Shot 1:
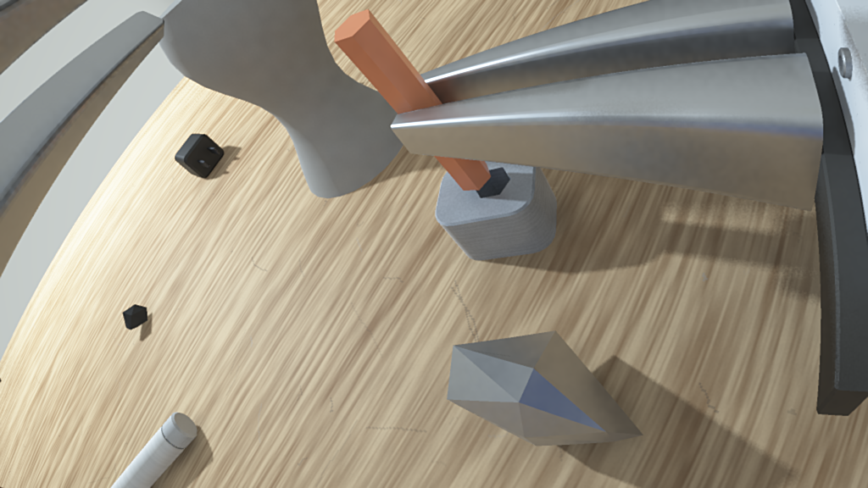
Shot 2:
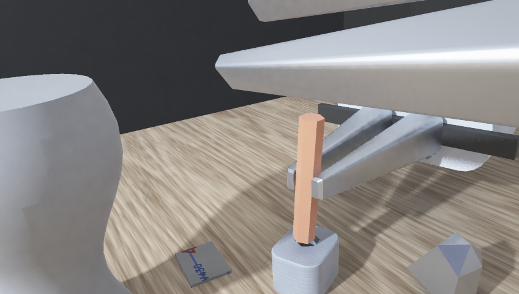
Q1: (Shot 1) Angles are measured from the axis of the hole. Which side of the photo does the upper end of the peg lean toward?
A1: The left.
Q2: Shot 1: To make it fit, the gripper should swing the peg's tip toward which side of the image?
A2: Left
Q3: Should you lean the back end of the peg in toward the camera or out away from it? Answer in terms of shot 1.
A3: away
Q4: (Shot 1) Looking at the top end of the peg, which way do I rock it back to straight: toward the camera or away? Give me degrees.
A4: Away from the camera, 4°
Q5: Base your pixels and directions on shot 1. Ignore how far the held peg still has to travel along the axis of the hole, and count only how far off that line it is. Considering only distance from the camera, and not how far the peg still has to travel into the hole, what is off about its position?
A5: It is too far from the camera
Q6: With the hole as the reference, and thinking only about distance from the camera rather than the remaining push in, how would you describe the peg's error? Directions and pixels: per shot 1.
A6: Further from the camera than the target
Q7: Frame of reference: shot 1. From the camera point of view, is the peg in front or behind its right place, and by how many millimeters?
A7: Behind, 2.0 mm
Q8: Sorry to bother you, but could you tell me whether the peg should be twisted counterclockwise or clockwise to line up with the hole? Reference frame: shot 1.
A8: Counterclockwise
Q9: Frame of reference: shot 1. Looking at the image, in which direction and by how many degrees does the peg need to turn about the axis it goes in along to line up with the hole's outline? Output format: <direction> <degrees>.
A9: counterclockwise 11
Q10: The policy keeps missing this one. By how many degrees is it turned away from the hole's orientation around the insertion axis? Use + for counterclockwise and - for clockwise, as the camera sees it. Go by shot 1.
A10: -11°
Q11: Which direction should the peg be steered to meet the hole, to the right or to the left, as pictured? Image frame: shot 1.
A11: It should be steered to the right.
